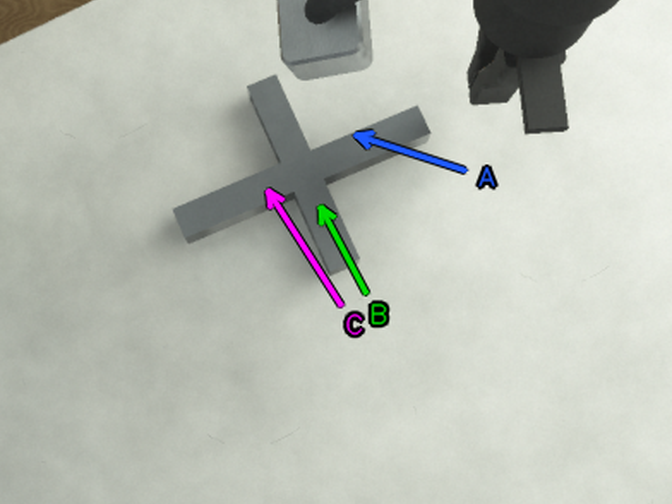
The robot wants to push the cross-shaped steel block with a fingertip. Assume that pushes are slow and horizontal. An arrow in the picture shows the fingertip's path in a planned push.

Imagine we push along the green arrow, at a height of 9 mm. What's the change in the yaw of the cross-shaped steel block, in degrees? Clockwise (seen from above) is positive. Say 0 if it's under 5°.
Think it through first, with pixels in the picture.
The push goes from (366, 292) to (321, 207).
In the picture, it goes mostly up.
The center of mass is at (302, 174).
The push's line passes through the center of mass.
Pushing up, through the center of mass, slides it with almost no turn.
Answer: 0
